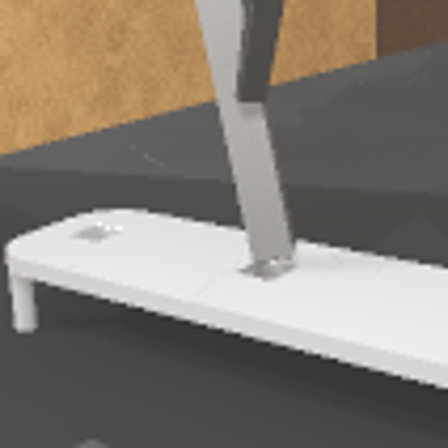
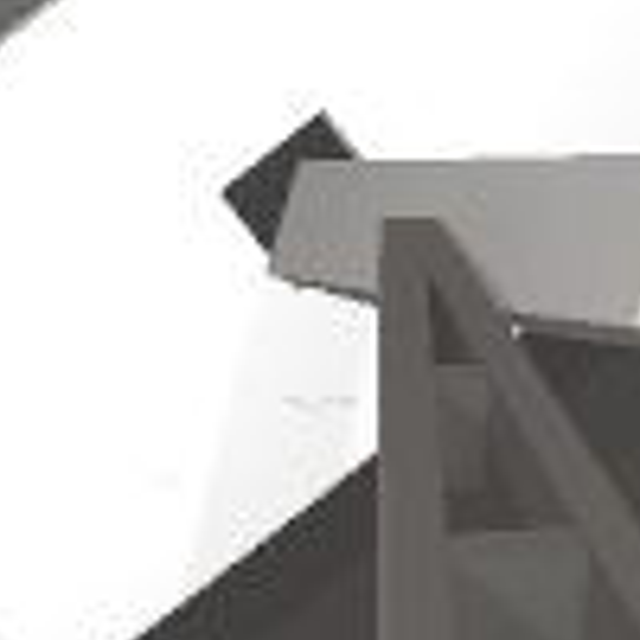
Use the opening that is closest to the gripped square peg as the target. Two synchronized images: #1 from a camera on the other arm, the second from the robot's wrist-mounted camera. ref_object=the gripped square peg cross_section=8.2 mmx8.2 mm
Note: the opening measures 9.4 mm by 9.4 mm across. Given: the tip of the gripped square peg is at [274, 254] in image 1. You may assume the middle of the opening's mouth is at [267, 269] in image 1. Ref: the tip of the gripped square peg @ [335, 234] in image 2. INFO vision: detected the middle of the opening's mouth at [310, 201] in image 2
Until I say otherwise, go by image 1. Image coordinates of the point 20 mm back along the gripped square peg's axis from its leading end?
[254, 159]
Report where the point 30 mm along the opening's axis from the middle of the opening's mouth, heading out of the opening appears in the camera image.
[262, 121]
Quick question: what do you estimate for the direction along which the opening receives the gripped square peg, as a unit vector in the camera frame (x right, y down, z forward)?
[0.08, 0.92, 0.38]
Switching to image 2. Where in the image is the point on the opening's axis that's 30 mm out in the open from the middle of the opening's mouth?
[437, 290]
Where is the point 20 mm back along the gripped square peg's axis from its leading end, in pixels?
[432, 242]
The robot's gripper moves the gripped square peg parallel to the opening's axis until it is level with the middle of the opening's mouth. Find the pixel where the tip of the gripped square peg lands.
[325, 227]
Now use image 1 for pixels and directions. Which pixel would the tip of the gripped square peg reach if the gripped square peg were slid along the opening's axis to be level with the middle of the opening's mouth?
[275, 266]
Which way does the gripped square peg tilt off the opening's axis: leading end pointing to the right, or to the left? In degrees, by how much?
10° right
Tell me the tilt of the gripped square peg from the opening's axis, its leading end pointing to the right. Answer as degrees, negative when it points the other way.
10
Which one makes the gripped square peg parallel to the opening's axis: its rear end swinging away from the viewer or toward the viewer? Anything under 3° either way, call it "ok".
ok
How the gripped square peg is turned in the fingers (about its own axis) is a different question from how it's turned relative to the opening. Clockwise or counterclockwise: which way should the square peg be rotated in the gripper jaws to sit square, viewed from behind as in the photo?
Counterclockwise
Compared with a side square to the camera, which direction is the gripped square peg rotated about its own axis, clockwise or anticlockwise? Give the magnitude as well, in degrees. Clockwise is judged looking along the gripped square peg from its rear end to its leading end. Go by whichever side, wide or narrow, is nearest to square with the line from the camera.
Can't tell exactly from this view: somewhere between 14° clockwise and 35° anticlockwise. A closer look or another angle would help.
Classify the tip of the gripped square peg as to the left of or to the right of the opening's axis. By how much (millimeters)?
1.6 mm right
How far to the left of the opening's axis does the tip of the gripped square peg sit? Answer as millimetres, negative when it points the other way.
-1.6
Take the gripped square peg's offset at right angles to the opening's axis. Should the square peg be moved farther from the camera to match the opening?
No
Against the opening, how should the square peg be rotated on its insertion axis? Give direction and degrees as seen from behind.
Clockwise 33°
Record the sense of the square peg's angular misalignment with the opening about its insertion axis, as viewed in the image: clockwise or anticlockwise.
anticlockwise
